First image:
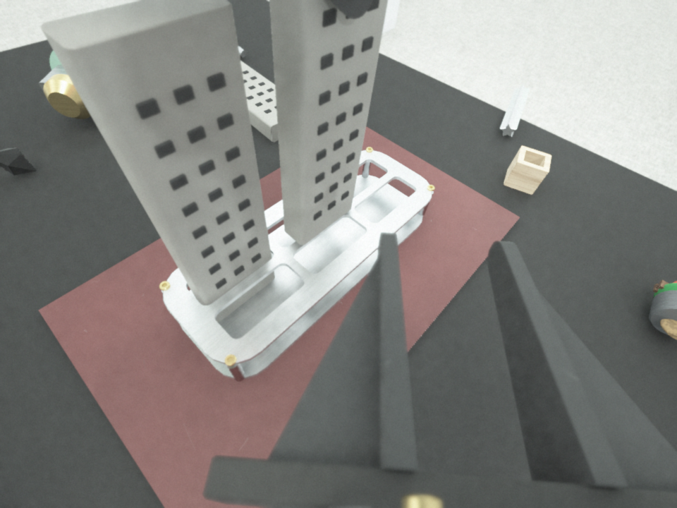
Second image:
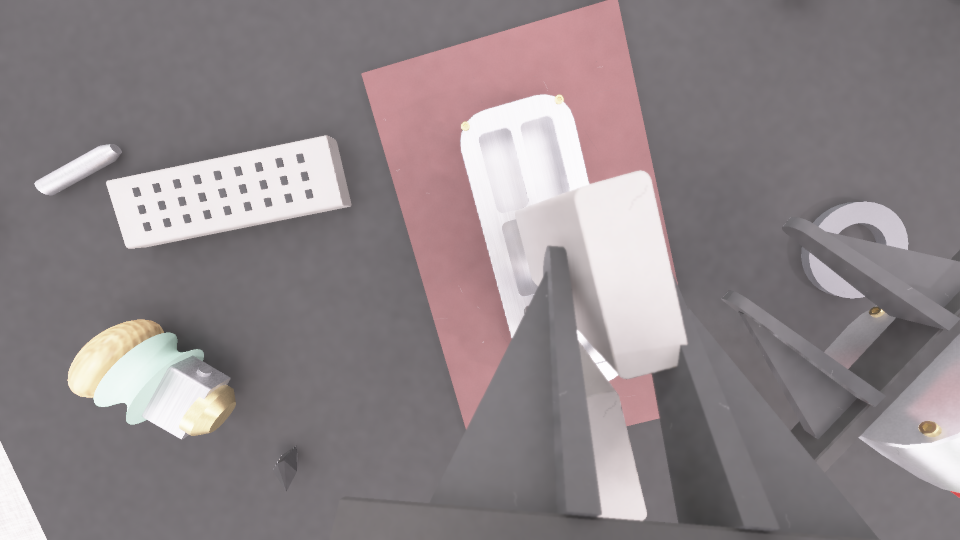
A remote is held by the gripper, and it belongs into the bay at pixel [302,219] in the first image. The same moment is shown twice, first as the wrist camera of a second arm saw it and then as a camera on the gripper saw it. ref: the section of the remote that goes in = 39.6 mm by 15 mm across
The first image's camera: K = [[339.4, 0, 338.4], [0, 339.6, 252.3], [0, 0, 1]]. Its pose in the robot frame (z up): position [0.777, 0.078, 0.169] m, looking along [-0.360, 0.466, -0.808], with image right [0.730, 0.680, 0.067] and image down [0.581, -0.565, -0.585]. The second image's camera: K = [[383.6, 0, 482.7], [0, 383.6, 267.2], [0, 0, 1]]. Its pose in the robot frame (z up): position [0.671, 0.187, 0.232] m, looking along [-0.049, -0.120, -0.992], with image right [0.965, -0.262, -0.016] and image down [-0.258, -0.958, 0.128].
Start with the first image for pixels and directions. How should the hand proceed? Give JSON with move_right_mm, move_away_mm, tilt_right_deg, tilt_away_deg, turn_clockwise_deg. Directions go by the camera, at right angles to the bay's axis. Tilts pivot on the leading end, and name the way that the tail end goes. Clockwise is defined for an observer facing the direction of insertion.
{"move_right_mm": -9.2, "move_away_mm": 1.2, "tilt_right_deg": -1, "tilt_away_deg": 1, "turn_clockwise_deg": 0}
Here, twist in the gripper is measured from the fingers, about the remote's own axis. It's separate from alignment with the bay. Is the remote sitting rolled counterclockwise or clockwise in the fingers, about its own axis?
Counterclockwise
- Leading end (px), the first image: (319, 218)
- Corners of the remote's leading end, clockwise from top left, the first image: (282, 230), (333, 194), (353, 208), (302, 247)
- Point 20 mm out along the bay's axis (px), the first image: (301, 192)
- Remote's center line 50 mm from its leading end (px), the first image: (324, 141)
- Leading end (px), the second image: (537, 243)
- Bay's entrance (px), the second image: (526, 257)
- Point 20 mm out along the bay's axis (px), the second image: (530, 261)
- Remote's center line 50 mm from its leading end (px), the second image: (555, 250)
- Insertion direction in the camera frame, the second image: [0.02, -0.13, 0.99]
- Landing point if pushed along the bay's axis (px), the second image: (536, 243)
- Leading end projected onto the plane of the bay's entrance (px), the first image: (319, 220)
